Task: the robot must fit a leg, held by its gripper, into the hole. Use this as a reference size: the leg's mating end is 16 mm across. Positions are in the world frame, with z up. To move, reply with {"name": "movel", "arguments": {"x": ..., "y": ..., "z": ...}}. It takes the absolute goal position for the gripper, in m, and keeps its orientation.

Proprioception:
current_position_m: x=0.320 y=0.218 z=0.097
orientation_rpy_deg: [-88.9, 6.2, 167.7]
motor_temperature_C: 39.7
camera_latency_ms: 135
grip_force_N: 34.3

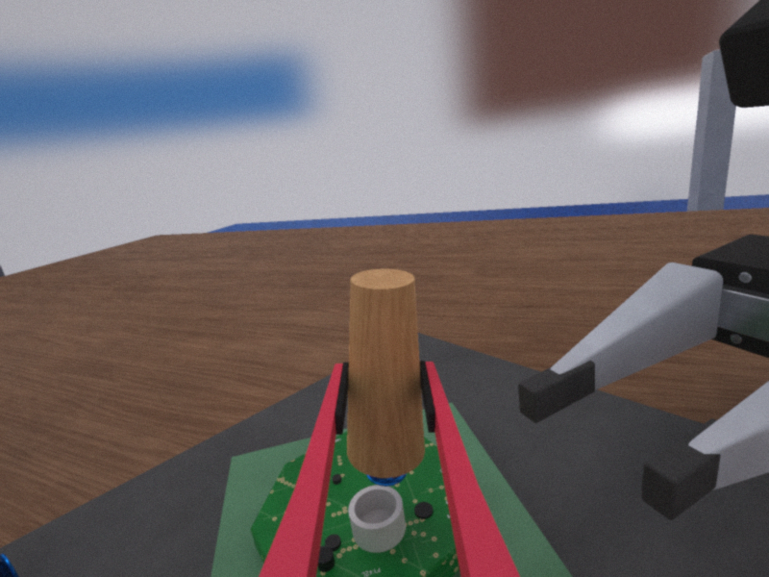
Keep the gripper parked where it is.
{"name": "movel", "arguments": {"x": 0.320, "y": 0.218, "z": 0.097}}
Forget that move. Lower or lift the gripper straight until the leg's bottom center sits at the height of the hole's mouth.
{"name": "movel", "arguments": {"x": 0.320, "y": 0.218, "z": 0.080}}
